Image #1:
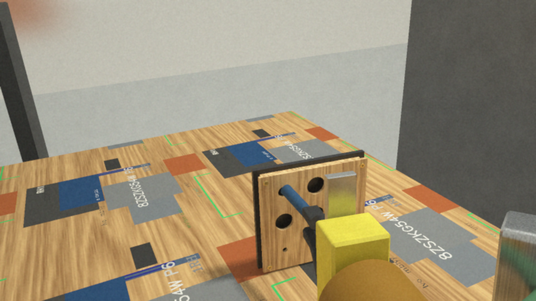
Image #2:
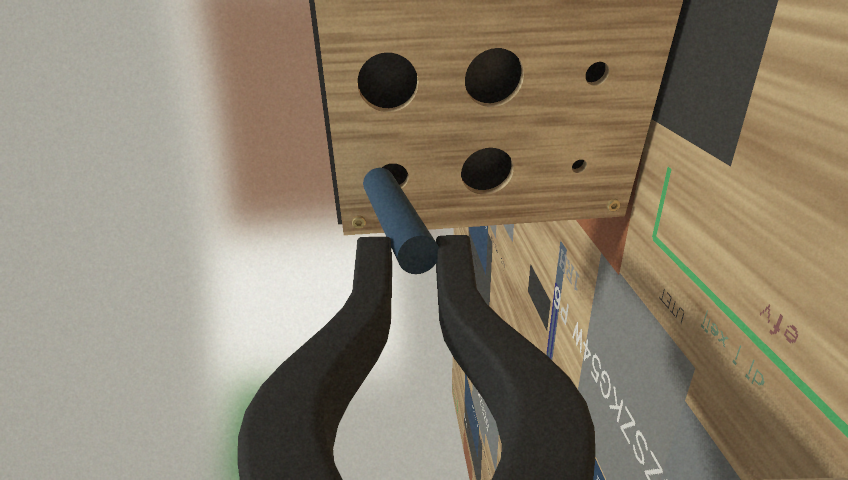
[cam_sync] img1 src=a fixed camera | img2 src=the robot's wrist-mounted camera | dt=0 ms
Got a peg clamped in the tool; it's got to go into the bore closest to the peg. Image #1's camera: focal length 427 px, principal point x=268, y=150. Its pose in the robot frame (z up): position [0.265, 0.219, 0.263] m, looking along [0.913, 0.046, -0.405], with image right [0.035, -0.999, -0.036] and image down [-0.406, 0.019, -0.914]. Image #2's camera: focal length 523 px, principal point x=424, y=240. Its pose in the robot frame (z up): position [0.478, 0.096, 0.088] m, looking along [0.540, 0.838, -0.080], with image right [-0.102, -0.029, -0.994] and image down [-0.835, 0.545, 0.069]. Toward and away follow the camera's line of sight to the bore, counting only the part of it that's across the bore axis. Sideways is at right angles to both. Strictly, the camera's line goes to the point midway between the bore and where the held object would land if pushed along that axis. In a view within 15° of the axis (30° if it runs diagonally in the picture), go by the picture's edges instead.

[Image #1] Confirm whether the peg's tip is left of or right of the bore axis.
Right
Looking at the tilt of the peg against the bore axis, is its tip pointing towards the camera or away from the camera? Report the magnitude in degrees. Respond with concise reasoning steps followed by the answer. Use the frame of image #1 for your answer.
If it were straight, the peg would be seen about 35° from end-on
It's seen about 48° from end-on
Its rear end leans 48 - 35 = 13° away from the camera, so its tip points towards the camera
Answer: Towards, 13 degrees
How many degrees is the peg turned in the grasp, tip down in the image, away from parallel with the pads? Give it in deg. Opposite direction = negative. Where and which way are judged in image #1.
-13
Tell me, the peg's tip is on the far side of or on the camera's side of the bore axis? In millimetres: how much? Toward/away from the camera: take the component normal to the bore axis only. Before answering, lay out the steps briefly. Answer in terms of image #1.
Image #1: tip at x=285, y=189, bore at x=283, y=192
Image #2: tip at x=378, y=182, bore at x=392, y=177
Let g be the gap along the axis, d the offset away from image #1's camera, and s the offset to the right in image #1
s ≈ 2.7 mm
In image #1 it looks -0.7 mm out along the axis: 0.57 g + 0.82 d - 0.01 s = -0.7
In image #2 it looks 1.2 mm out along the axis: 0.5 g - 0.4 d - 0.77 s = 1.2
Solving: g = 3.8 mm, d = -3.5 mm
Answer: Camera's side, 3.5 mm
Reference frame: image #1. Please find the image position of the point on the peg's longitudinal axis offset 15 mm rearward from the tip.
x=295, y=199
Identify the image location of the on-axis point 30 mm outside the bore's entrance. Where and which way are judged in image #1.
x=296, y=209
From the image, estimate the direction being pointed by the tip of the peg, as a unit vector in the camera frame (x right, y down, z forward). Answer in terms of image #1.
[-0.48, -0.48, 0.74]
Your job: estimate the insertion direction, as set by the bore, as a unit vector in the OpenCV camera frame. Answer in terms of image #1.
[-0.31, -0.37, 0.87]
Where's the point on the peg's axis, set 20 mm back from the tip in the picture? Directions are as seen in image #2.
x=392, y=207
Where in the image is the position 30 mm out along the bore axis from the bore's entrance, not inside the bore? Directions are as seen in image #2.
x=399, y=233
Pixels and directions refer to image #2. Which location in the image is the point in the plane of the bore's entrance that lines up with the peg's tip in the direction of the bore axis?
x=378, y=176
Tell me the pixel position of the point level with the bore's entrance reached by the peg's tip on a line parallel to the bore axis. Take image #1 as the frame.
x=284, y=187
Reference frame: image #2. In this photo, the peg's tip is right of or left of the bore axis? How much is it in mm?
Left, 4.4 mm
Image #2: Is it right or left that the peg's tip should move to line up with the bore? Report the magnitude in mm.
Right, 4.4 mm
